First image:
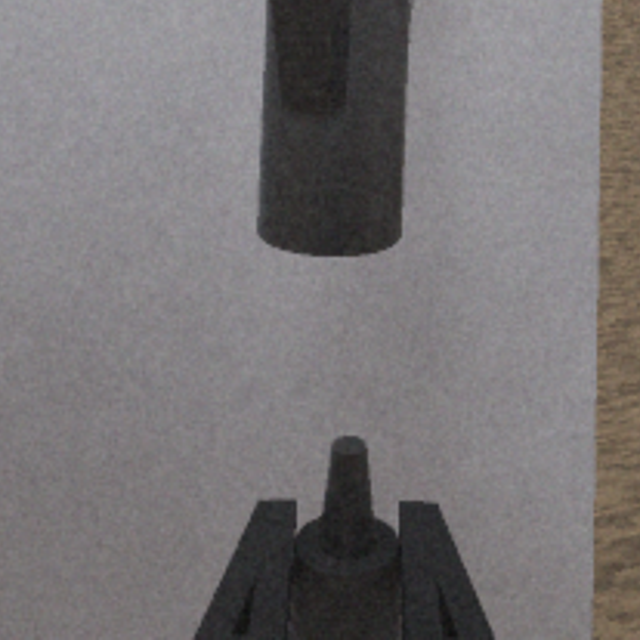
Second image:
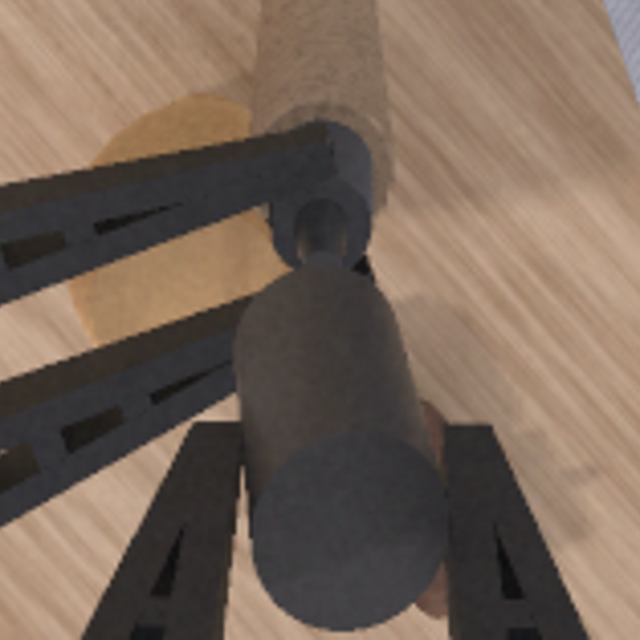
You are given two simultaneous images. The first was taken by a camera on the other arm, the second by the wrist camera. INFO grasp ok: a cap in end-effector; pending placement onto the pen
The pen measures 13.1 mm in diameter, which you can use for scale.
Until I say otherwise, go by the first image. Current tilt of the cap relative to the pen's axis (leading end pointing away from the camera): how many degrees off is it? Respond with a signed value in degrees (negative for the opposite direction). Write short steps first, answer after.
If it were straight, the cap would be seen about 69° from end-on
It's seen about 73° from end-on
Its rear end leans 73 - 69 = 4° away from the camera, so its leading end points toward the camera
Final answer: -4

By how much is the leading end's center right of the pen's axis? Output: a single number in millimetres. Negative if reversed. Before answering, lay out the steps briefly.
Leading end at [329, 234], pen at [349, 445]
Gap along the axis ≈ 23.7 mm
Pushed straight on, it lands at [325, 443]
Its miss has a component of 24.2 px left
Scale that way ≈ 8.93 px/mm
Offset = 24.2 / 8.93 = 2.7 mm
Final answer: -2.7
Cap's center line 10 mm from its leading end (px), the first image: [332, 144]
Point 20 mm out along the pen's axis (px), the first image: [352, 268]
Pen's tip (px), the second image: [321, 268]
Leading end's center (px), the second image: [317, 346]
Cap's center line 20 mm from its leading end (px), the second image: [336, 453]
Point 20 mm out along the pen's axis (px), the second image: [323, 355]
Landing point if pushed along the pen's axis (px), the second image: [316, 244]

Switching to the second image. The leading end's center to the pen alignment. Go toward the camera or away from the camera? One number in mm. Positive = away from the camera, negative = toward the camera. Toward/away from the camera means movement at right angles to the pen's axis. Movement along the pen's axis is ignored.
2.7

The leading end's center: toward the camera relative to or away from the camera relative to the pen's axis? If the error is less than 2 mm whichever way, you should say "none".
Toward
